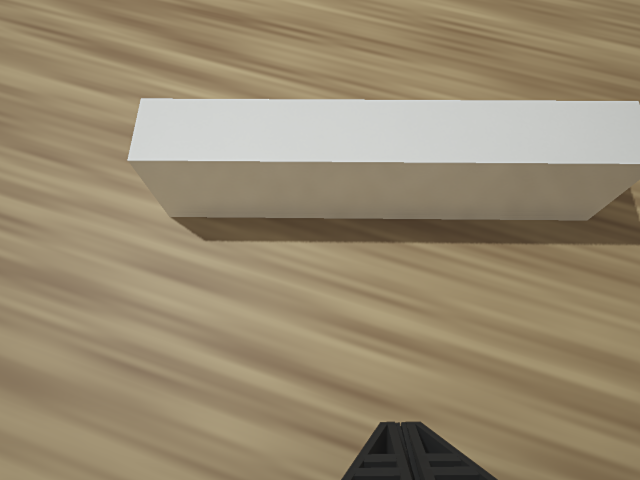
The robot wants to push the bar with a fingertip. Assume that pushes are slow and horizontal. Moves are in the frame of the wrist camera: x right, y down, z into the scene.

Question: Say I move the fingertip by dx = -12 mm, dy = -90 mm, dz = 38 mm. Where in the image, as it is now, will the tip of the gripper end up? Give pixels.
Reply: (337, 101)

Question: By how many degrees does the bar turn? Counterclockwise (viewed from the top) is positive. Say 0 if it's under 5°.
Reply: -32
